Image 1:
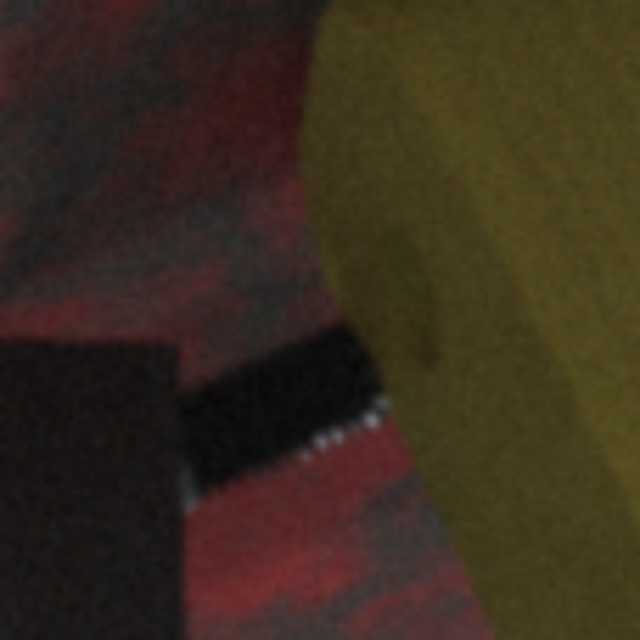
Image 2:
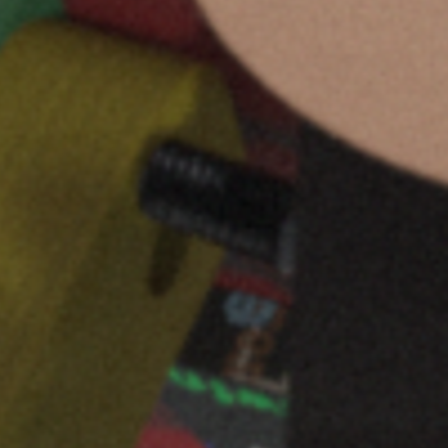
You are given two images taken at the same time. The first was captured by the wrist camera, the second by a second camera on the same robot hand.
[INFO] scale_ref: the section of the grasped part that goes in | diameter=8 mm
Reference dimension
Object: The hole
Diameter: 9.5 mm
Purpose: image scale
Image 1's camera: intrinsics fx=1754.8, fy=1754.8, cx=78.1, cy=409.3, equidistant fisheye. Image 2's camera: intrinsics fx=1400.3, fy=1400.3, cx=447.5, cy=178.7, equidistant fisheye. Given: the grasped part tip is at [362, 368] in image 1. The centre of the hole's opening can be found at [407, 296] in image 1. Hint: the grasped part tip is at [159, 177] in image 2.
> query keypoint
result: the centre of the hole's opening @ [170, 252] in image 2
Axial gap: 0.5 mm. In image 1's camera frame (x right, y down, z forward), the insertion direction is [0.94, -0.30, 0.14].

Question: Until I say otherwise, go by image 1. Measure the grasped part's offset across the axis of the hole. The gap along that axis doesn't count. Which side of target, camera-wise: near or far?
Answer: Far.

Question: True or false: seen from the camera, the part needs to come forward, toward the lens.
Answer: True

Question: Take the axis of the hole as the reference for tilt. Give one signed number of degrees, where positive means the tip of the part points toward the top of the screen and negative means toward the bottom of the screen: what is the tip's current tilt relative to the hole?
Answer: 6

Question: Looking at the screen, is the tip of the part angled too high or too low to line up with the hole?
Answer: Too high

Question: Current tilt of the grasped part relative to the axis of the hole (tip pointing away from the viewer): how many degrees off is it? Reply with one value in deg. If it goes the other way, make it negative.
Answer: -2

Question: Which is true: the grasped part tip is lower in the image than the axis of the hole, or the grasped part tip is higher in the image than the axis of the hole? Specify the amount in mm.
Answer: lower, 4 mm
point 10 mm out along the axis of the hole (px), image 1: [260, 343]
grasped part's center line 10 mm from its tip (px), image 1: [232, 427]
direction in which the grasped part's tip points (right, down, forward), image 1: [0.91, -0.40, 0.11]
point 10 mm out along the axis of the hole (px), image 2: [264, 283]
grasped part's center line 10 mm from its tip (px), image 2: [254, 213]
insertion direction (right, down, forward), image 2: [-0.94, -0.28, 0.17]
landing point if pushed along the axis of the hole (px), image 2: [153, 175]
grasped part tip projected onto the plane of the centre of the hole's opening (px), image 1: [370, 366]

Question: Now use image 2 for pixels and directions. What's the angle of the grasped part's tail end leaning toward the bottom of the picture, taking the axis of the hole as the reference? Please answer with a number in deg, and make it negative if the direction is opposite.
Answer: 3

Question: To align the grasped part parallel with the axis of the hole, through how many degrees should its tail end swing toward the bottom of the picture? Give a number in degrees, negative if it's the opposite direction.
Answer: -3
